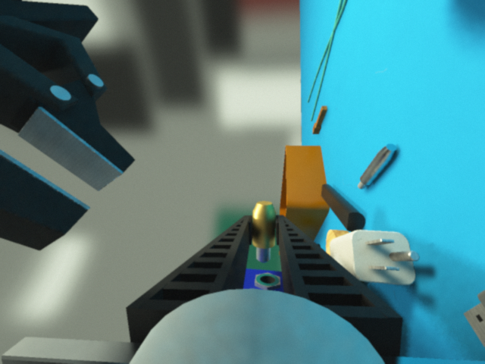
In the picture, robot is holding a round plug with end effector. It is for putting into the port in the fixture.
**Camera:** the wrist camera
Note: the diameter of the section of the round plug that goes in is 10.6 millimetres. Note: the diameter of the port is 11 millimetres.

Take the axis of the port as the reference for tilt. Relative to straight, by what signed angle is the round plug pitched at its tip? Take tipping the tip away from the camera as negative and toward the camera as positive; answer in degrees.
-7°

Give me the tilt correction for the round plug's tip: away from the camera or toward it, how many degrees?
Toward the camera, 7°

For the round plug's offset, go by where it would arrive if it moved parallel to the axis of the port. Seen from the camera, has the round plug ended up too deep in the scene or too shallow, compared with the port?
Too deep

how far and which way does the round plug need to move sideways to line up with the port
3.7 mm right

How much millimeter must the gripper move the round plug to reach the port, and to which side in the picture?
3.7 mm to the right

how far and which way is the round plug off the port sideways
3.7 mm left
